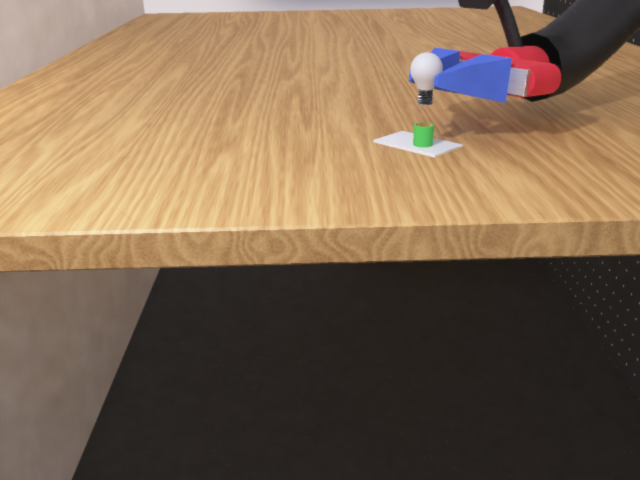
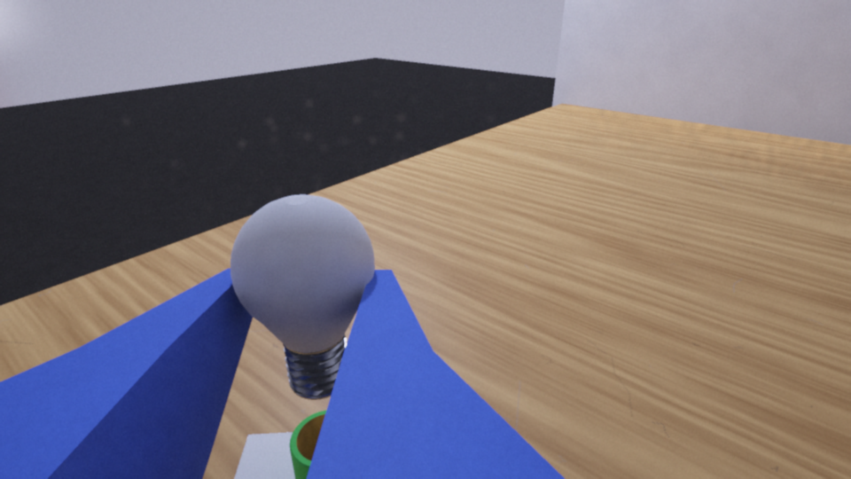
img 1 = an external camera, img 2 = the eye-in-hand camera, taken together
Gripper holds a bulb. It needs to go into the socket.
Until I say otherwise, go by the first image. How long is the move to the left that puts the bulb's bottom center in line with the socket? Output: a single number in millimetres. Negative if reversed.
-0.1
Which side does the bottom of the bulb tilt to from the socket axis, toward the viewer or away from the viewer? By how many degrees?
0°
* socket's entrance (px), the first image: (423, 124)
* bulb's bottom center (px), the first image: (424, 104)
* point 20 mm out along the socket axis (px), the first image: (425, 102)
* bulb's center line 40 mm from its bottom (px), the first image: (427, 58)
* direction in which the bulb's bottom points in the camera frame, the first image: [0.02, 0.90, 0.43]
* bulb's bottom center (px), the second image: (319, 379)
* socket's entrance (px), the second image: (327, 436)
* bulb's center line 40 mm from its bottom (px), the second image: (299, 224)
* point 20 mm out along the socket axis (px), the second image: (319, 376)
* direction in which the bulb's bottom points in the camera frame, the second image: [0.00, 0.89, 0.46]
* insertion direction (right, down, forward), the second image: [0.00, 0.89, 0.46]
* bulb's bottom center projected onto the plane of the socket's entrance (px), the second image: (327, 436)
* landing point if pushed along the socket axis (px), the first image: (423, 124)
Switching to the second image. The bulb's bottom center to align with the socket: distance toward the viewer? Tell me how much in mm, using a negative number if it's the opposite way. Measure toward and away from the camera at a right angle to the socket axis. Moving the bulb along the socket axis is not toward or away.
0.0
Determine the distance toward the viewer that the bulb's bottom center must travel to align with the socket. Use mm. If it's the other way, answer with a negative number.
0.0
